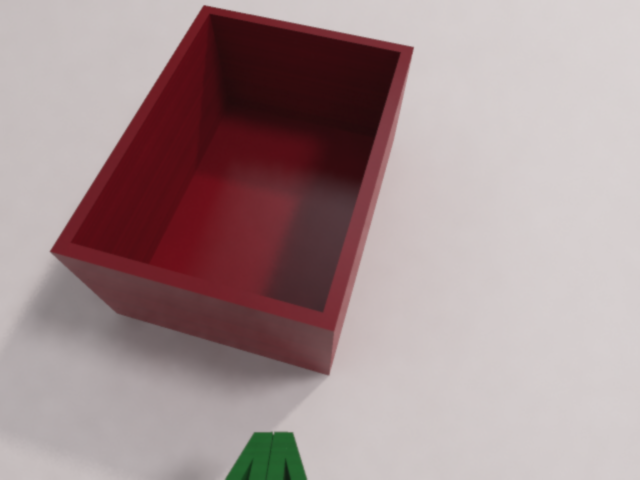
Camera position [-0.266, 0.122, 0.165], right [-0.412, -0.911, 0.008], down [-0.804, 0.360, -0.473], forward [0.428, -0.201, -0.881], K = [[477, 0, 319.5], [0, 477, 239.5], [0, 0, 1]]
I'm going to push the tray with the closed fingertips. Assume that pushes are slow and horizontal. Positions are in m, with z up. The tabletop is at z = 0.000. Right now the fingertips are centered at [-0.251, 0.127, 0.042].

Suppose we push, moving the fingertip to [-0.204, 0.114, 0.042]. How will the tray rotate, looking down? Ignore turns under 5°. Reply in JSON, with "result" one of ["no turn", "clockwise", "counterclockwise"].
{"result": "no turn"}
